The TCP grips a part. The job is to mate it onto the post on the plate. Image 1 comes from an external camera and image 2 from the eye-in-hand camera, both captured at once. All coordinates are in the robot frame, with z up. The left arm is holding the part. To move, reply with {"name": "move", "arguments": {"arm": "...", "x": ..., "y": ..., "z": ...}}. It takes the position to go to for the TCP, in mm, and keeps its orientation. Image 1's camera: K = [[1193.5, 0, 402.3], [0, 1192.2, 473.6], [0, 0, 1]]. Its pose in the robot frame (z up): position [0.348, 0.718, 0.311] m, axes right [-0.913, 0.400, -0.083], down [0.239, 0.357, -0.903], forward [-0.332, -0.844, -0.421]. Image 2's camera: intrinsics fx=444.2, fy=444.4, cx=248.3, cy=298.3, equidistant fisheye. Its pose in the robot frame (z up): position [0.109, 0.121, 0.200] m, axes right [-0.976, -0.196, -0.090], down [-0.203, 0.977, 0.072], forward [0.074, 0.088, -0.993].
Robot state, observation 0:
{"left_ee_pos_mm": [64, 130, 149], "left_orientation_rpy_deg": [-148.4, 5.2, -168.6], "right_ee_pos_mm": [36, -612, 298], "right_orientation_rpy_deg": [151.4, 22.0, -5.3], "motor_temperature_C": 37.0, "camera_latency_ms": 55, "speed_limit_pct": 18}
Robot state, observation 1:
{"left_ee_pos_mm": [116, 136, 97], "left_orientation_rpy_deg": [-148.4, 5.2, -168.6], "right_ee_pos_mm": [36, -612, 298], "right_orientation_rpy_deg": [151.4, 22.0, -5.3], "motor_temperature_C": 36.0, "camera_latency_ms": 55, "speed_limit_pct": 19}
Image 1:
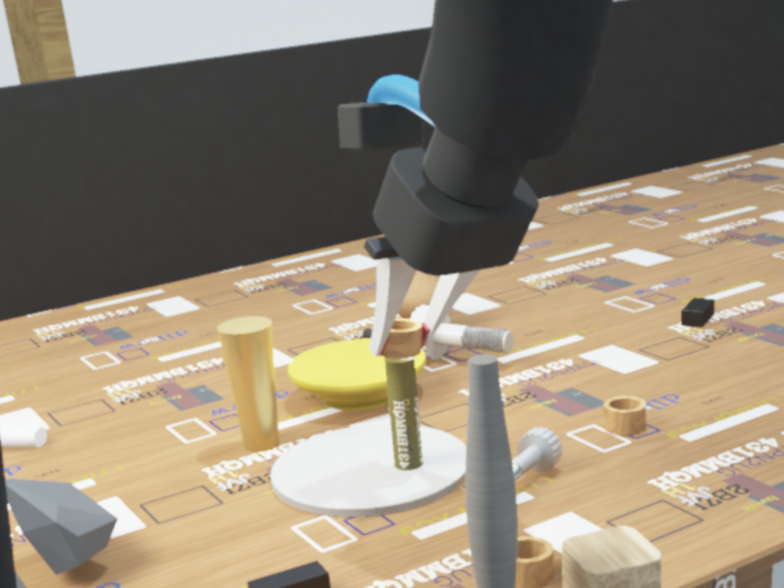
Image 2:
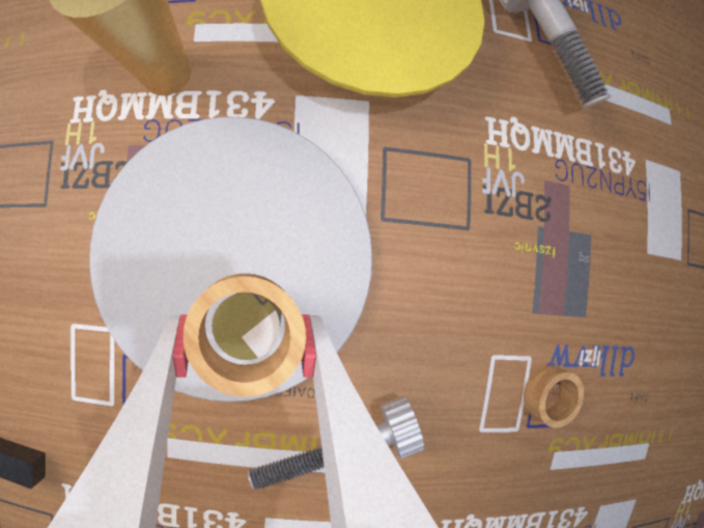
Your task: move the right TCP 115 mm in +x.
{"name": "move", "arguments": {"arm": "right", "x": 151, "y": -612, "z": 298}}
